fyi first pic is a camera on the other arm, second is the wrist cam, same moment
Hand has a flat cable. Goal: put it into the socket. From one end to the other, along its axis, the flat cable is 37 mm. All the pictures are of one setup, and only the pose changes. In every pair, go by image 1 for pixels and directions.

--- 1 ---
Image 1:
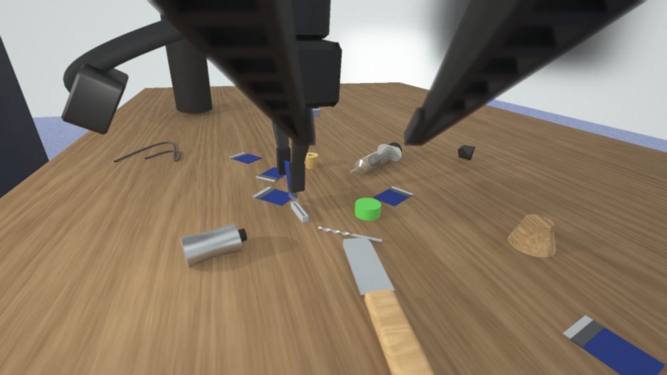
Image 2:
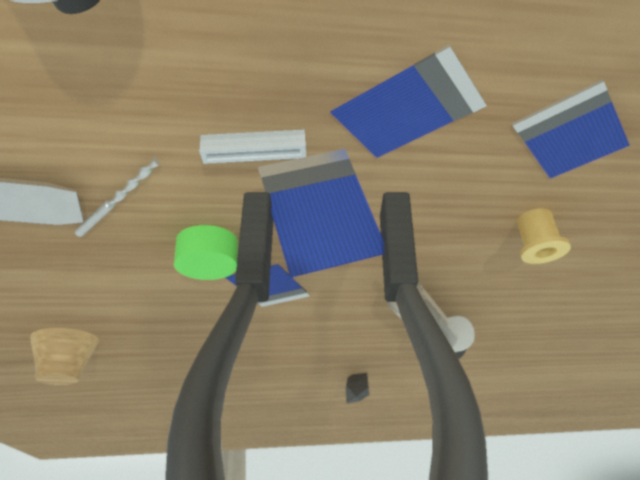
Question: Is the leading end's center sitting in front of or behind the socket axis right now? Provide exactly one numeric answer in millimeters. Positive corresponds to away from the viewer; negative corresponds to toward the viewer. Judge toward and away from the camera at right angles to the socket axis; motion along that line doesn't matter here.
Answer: 13.2
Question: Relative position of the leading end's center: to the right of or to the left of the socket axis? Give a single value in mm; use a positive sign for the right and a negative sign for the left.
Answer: -5.2
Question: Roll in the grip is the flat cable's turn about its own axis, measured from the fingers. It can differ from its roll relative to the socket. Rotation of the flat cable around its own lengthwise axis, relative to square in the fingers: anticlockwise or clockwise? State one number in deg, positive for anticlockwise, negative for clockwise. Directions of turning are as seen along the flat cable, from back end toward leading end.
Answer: -2
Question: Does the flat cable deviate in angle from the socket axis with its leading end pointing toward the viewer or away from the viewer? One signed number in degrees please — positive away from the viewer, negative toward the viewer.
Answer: -12
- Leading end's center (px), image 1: [293, 199]
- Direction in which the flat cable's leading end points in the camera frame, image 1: [0.10, 0.96, 0.25]

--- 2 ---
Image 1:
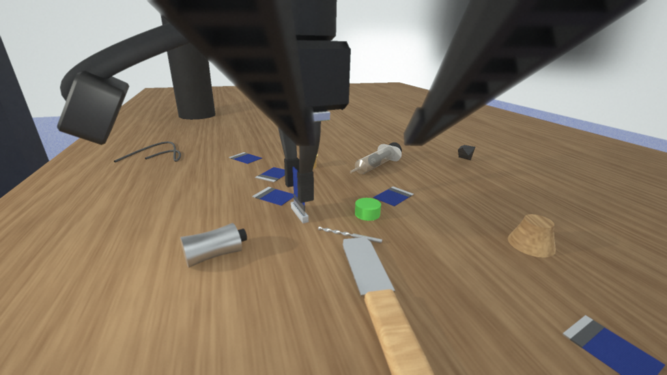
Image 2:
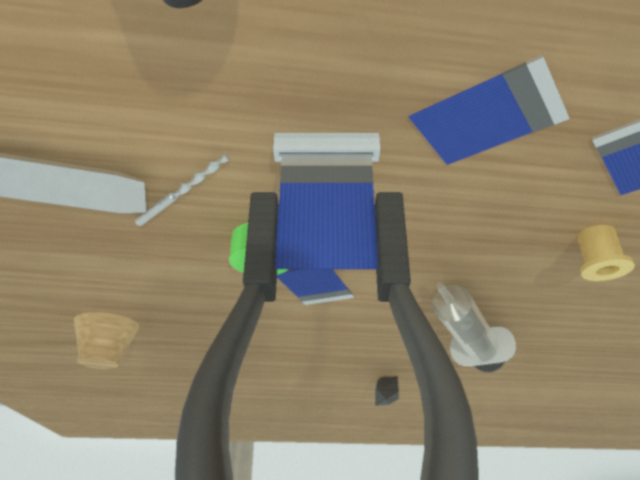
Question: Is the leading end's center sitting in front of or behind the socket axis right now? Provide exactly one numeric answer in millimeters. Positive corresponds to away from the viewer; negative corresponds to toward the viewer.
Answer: 0.0
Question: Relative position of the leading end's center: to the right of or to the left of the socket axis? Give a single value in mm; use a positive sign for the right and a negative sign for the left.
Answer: 0.0
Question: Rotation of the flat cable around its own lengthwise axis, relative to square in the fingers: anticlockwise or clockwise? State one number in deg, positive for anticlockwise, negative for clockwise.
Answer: 0
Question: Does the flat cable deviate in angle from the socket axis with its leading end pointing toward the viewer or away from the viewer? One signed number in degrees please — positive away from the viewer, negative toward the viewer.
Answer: 0
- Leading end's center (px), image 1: [299, 208]
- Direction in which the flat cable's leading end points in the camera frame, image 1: [-0.02, 0.90, 0.43]

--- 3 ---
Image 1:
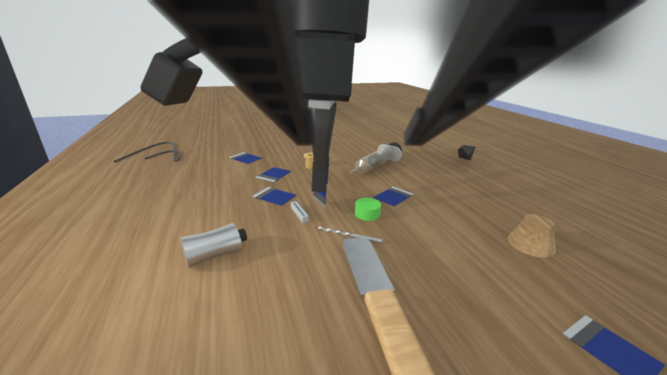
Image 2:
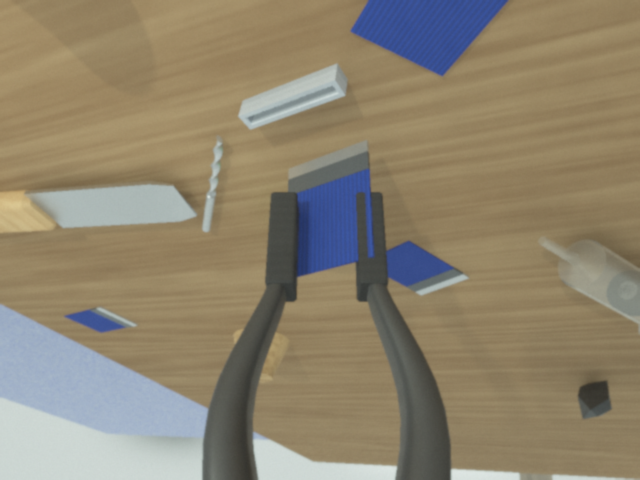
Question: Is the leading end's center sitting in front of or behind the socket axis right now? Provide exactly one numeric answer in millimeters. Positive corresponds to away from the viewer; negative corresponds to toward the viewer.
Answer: 7.8
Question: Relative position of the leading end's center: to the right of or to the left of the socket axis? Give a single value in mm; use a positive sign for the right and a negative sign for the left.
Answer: 18.4
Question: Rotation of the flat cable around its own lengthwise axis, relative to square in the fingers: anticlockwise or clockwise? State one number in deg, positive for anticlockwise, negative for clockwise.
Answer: 30
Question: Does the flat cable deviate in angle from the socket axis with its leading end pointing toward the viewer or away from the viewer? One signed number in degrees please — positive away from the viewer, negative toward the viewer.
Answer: -6
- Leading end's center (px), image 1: [319, 203]
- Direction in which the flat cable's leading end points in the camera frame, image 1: [-0.06, 0.94, 0.33]

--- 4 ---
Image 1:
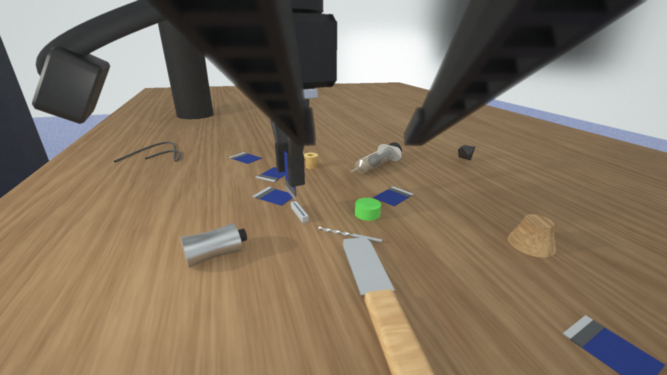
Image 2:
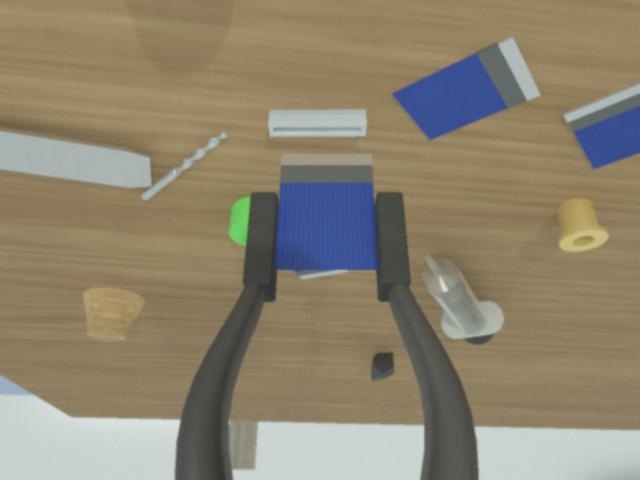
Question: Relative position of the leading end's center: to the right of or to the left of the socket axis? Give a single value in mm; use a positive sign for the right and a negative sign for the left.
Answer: -7.1
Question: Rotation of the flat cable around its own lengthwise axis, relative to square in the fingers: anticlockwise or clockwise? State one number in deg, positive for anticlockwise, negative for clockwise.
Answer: 0
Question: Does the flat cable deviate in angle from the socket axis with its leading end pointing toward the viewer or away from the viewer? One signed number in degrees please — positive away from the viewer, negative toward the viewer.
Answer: 0
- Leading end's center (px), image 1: [290, 194]
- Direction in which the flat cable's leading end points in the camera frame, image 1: [-0.02, 0.90, 0.43]

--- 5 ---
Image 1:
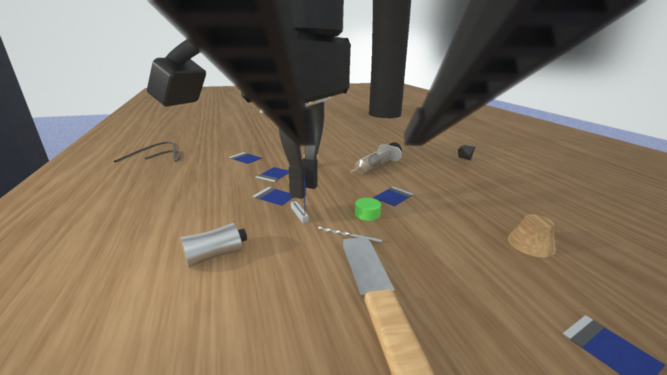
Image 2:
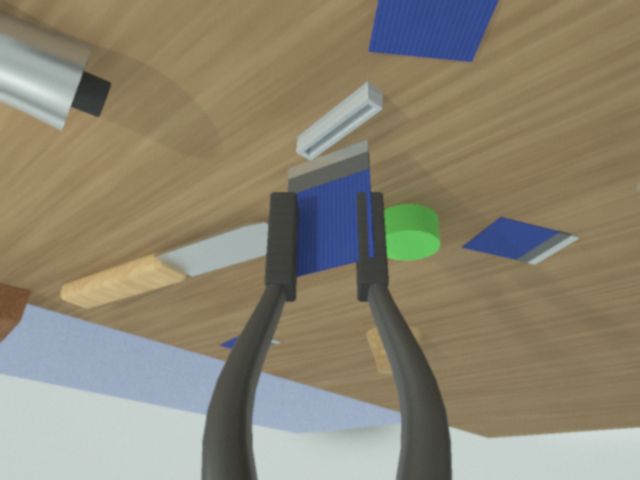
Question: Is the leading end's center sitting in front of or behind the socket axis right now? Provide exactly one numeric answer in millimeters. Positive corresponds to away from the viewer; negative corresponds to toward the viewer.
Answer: -5.6
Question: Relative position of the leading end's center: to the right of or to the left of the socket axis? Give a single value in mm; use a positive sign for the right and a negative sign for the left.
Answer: 4.7
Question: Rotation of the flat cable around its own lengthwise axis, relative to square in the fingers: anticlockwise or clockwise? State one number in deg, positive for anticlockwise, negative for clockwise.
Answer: 30
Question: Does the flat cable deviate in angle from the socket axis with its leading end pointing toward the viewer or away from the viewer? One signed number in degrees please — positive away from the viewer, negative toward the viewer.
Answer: -2
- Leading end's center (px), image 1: [304, 208]
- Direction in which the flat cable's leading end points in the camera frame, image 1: [-0.02, 0.92, 0.39]
